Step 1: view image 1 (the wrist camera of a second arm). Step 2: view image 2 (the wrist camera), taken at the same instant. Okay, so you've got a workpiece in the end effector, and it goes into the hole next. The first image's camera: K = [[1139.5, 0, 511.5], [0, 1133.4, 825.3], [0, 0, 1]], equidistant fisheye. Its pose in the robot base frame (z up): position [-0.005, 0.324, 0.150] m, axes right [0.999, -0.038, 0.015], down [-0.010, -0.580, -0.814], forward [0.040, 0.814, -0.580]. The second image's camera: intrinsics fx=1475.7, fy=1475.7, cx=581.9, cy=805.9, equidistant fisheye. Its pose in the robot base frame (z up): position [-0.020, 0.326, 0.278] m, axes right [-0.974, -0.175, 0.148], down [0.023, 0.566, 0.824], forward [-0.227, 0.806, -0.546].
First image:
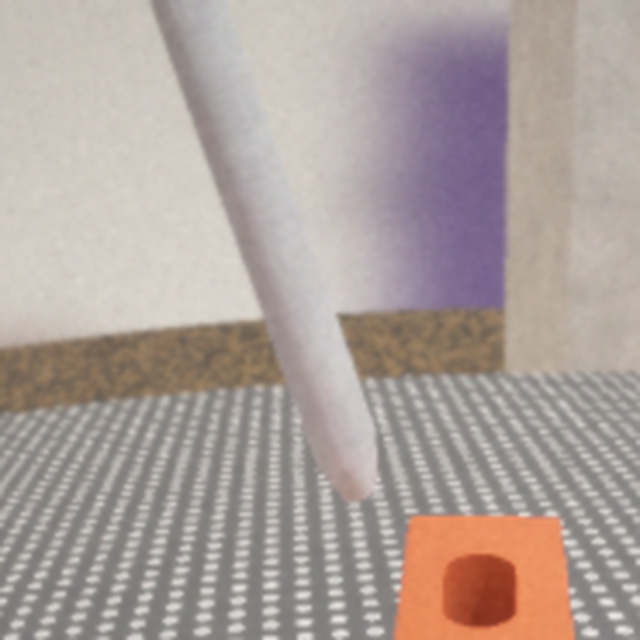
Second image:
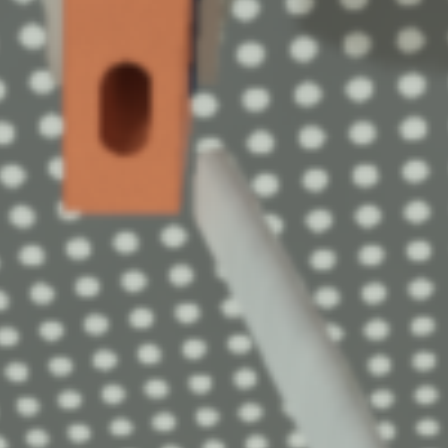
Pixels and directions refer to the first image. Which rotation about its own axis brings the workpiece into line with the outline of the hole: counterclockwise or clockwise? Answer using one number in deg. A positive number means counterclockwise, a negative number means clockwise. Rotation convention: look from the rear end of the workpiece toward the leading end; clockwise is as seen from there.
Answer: +2
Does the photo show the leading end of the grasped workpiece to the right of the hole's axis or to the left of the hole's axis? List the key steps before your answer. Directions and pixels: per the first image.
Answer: Leading end at (362, 488), hole at (479, 588)
Gap along the axis ≈ 7.8 mm
Pushed straight in, it lands at (366, 561)
Its miss has a component of 112.6 px left
Scale that way ≈ 10.79 px/mm
Offset = 112.6 / 10.79 = 10.4 mm
Answer: left
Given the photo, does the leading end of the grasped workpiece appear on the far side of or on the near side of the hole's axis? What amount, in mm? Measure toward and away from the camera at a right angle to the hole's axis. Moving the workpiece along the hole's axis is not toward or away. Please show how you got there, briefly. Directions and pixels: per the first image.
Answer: The first image: leading end at (362, 488), hole at (479, 588)
The second image: leading end at (206, 172), hole at (125, 109)
Let g be the gap along the axis, d the offset away from the first image's camera, and s the offset to the right in the first image
s ≈ -10.4 mm
In the first image it looks 9.4 mm out along the axis: 0.86 g + 0.51 d + 0.03 s = 9.4
In the second image it looks 5.8 mm out along the axis: 0.38 g + 0.89 d + 0.24 s = 5.8
Solving: g = 7.7 mm, d = 6.0 mm
Answer: far side, 6.0 mm
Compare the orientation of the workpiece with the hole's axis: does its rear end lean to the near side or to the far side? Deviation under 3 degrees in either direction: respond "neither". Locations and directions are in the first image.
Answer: far side
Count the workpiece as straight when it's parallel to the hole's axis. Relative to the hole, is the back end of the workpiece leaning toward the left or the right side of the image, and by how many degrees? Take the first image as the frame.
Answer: Toward the left side, 16 degrees
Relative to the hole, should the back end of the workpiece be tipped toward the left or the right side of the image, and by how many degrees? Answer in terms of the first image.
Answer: Toward the right side, 16 degrees
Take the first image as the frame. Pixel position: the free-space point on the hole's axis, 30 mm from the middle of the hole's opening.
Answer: (481, 267)
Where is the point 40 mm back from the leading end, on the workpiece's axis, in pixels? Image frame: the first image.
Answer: (215, 74)
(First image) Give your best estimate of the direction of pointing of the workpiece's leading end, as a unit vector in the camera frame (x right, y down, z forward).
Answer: [0.26, 0.75, 0.60]
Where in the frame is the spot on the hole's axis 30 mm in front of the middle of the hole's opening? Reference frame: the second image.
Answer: (101, 210)
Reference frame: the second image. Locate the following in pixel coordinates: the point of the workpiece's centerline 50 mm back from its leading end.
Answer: (326, 404)
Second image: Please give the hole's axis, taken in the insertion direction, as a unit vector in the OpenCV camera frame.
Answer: [-0.17, -0.75, 0.64]
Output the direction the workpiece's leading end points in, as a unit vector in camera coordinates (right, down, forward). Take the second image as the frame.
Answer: [-0.42, -0.76, 0.50]
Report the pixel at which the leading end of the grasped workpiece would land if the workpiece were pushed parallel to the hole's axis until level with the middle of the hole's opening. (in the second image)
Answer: (208, 147)
